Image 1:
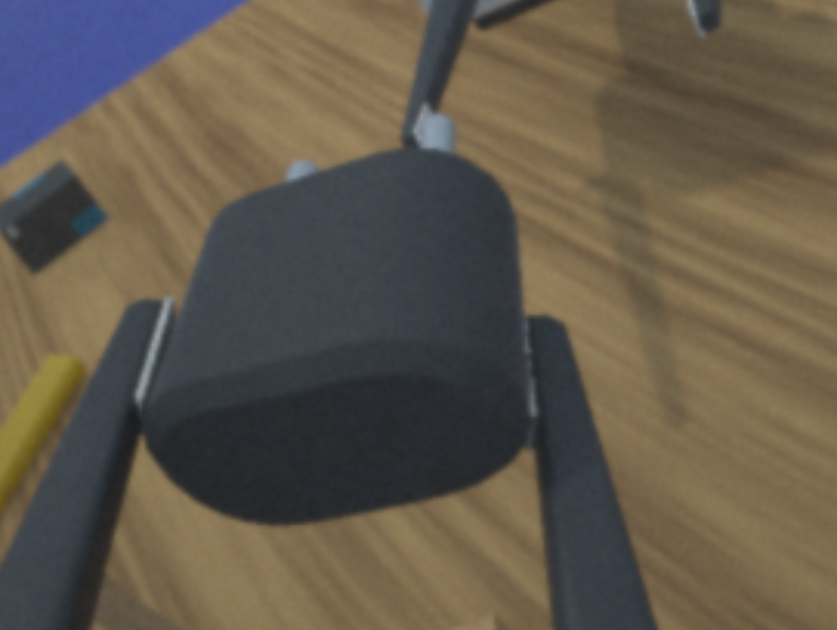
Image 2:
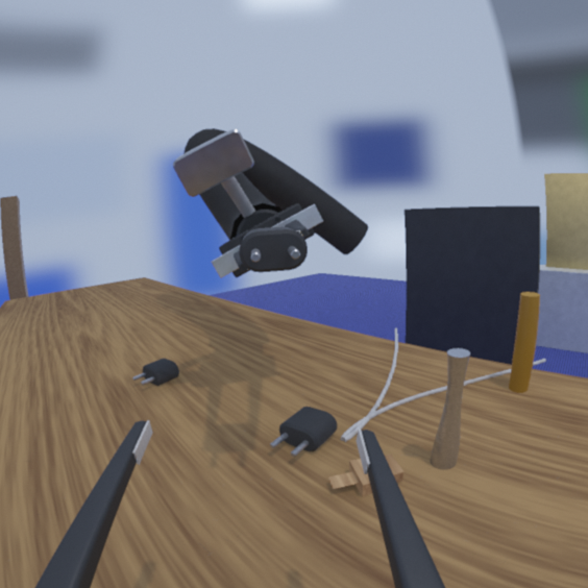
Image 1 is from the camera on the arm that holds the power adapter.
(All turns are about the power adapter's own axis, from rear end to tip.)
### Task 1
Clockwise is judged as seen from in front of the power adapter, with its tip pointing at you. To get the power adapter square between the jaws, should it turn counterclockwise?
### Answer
Yes
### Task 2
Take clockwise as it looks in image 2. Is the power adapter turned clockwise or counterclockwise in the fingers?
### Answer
Clockwise
